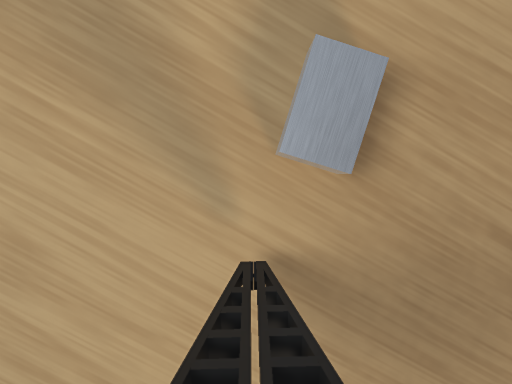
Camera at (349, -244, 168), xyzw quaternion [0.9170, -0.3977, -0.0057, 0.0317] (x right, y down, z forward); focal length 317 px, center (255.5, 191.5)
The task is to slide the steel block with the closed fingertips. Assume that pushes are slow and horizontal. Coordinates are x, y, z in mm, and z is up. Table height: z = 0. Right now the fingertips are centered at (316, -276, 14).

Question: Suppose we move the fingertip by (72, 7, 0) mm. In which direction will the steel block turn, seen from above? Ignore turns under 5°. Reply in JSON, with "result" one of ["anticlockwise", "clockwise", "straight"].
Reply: {"result": "anticlockwise"}

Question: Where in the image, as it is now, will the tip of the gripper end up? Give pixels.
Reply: (344, 149)

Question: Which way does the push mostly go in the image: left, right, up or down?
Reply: up

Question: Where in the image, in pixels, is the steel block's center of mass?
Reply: (327, 110)
